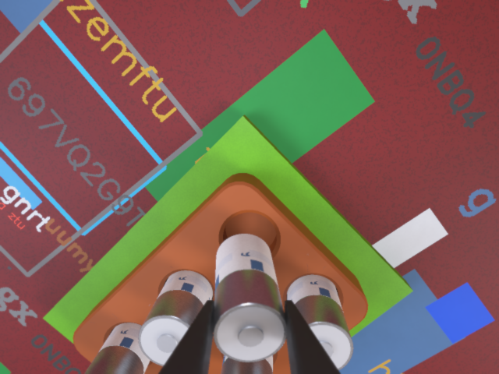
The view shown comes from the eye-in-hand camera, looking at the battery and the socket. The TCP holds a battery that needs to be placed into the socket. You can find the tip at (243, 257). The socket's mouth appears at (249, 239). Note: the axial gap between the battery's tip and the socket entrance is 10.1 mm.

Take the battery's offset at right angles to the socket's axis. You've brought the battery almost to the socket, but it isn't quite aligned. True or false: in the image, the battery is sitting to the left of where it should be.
True

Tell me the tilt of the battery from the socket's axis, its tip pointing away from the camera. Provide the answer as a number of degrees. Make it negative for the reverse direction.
-5

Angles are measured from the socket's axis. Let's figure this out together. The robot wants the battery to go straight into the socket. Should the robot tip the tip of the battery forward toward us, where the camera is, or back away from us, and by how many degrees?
Back away from us, 5 degrees.

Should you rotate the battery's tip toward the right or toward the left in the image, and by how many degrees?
Toward the right, 8°

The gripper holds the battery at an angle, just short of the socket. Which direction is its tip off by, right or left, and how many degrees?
Left, 8 degrees

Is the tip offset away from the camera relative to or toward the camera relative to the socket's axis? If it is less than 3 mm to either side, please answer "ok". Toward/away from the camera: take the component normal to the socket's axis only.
away

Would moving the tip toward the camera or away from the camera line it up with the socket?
toward
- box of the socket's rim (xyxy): [222, 213, 276, 264]
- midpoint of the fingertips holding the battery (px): (249, 309)
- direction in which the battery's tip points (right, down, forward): [-0.06, -0.36, 0.93]
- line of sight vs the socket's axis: 23°
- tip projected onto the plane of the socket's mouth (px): (245, 248)
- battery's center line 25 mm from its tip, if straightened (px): (238, 284)
